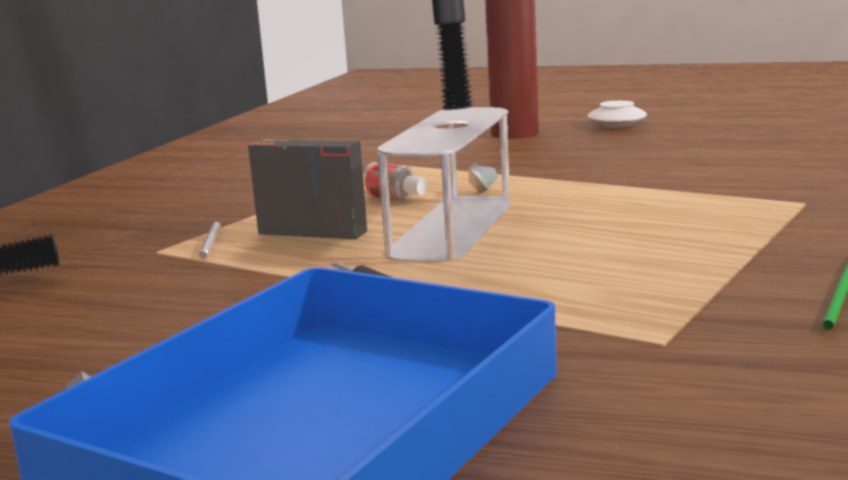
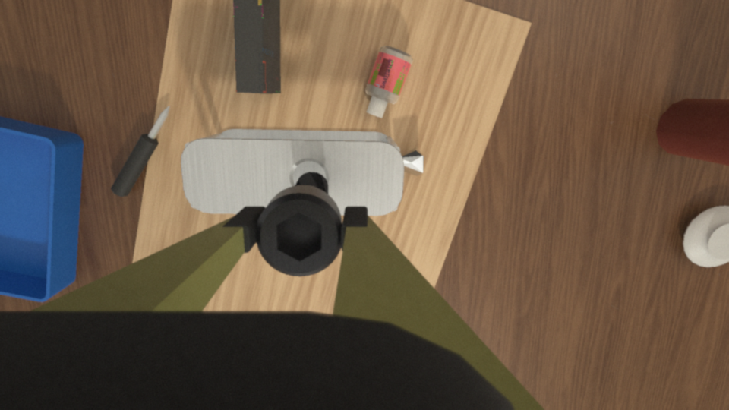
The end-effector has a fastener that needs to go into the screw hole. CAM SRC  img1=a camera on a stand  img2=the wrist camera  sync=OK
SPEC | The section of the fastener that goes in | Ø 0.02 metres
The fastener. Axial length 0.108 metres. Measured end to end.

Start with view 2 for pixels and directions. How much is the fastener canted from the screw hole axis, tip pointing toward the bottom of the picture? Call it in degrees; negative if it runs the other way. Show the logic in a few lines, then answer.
Tip at (312, 187)
50 mm back along its center line: (307, 204)
If it were straight, that would be at (301, 210)
The difference has a component of 6.3 px toward the top of the picture
At about 1.97 px/mm, that's 6.3 / 1.97 = 3.2 mm
Its back end leans asin(3.2 / 50) = 4° that way, so its tip points toward the bottom of the picture
Answer: +4

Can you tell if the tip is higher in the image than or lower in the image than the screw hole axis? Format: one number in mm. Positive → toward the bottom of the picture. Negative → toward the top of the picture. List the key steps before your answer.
Tip at (312, 187), screw hole at (309, 177)
Gap along the axis ≈ 9.7 mm
Pushed straight in, it lands at (313, 183)
Its miss has a component of 6.1 px toward the bottom of the picture
Scale that way ≈ 1.56 px/mm
Offset = 6.1 / 1.56 = 3.9 mm
Answer: +3.9

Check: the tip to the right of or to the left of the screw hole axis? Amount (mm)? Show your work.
Tip at (312, 187), screw hole at (309, 177)
Gap along the axis ≈ 9.7 mm
Pushed straight in, it lands at (313, 183)
Its miss has a component of 4.3 px to the right
Scale that way ≈ 1.59 px/mm
Offset = 4.3 / 1.59 = 2.7 mm
Answer: 2.7 mm right

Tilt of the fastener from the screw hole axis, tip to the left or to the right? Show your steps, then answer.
Tip at (312, 187)
50 mm back along its center line: (307, 204)
If it were straight, that would be at (301, 210)
The difference has a component of 6.2 px to the right
At about 2.05 px/mm, that's 6.2 / 2.05 = 3.0 mm
Its back end leans asin(3.0 / 50) = 3° that way, so its tip points to the left
Answer: left

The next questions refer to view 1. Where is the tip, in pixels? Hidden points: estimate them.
(457, 108)

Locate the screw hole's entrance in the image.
(451, 124)

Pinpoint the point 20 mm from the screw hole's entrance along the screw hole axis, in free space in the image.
(449, 92)

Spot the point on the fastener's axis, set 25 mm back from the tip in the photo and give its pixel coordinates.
(454, 67)

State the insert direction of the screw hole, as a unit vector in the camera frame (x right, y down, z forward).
[0.06, 0.95, 0.30]

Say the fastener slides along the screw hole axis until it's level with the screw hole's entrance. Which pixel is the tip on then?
(458, 123)
